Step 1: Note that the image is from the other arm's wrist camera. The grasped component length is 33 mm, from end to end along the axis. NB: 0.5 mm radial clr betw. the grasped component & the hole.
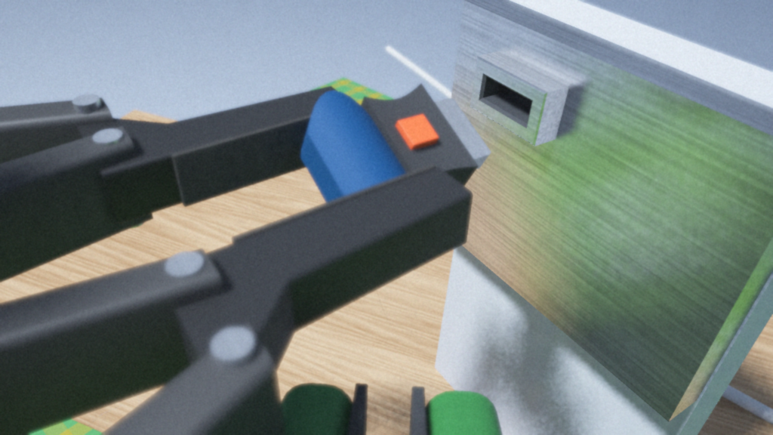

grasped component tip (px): [467, 132]
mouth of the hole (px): [504, 100]
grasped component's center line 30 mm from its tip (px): [337, 170]
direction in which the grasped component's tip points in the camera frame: [0.83, -0.30, 0.48]
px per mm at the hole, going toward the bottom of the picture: 4.2
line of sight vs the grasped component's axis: 52 deg
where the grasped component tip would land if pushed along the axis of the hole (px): [553, 106]
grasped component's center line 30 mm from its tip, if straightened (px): [337, 170]
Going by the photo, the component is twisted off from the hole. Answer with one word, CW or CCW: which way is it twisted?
CW
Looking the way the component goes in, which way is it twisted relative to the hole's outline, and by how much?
Clockwise, 25°
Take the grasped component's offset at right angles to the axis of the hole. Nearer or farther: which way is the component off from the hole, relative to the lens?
Nearer
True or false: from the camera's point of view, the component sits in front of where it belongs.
True
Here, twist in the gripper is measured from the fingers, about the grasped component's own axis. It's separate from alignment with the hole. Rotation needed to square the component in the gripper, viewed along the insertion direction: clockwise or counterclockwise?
Counterclockwise
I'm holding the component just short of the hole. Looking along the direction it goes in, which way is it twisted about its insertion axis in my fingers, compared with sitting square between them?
Clockwise
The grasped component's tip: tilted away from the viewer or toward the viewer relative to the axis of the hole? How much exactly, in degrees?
0 deg
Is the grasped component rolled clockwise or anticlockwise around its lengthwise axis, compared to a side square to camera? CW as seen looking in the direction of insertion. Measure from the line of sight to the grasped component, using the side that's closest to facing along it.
anticlockwise
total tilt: 0 deg
